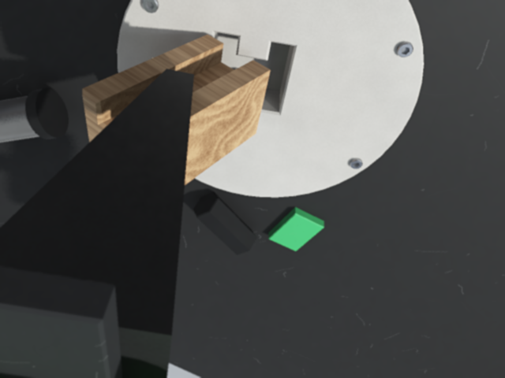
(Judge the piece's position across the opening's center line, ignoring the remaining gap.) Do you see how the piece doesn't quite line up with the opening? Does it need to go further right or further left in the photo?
It needs to go further right.

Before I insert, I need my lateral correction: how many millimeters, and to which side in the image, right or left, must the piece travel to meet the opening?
6 mm, right

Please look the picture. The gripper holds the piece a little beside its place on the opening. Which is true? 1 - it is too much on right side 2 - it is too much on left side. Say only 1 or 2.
2

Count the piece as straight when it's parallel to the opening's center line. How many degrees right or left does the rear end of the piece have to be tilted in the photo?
33° right.

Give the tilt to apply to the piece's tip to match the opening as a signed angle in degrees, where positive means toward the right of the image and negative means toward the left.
-33°

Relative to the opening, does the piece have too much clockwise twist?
Yes.

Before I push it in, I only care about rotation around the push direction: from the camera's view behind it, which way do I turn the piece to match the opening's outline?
Counterclockwise

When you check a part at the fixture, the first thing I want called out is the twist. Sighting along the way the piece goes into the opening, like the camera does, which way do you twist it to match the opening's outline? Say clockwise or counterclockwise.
counterclockwise
